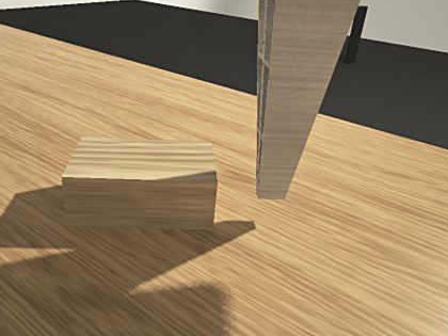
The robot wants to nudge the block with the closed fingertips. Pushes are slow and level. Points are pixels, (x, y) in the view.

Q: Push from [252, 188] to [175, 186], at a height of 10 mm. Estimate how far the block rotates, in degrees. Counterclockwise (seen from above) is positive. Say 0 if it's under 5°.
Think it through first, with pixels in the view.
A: In the view, it goes mostly left.
The center of mass is at [143, 181].
The push's line passes through the center of mass.
Pushing left, through the center of mass, slides it with almost no turn.
Answer: 0
